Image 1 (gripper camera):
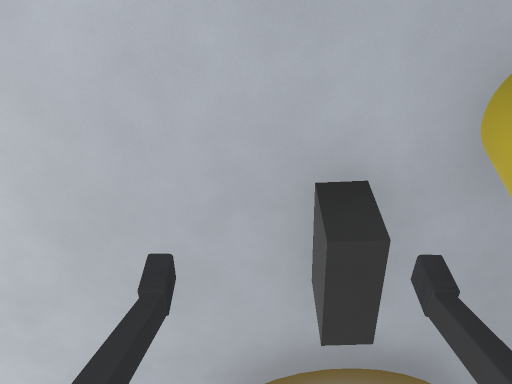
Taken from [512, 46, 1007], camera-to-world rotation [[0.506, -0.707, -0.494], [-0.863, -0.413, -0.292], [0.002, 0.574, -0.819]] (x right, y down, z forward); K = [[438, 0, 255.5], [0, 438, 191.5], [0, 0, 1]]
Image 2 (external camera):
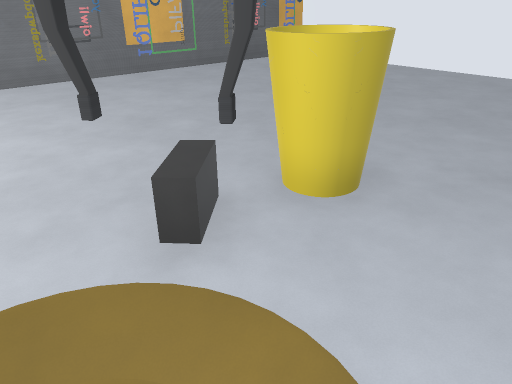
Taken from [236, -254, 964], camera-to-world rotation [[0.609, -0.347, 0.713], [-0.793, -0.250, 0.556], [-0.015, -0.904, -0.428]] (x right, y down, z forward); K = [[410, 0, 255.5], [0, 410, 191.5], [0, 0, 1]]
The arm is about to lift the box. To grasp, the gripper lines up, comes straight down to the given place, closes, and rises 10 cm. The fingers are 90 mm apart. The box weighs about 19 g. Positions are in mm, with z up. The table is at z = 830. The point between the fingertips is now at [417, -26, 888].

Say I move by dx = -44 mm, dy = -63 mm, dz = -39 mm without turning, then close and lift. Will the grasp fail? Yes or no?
No

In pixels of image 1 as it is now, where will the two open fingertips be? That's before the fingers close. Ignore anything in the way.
[258, 307] and [424, 308]
